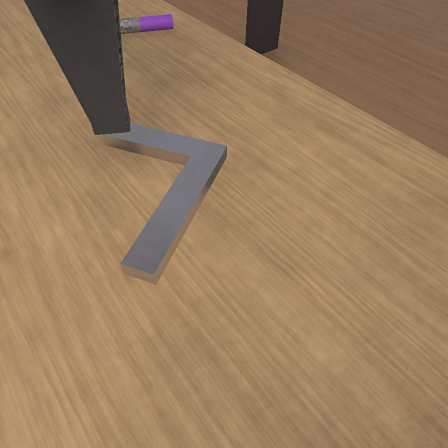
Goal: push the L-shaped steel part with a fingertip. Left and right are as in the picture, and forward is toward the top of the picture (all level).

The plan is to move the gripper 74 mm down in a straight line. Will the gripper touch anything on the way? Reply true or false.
true
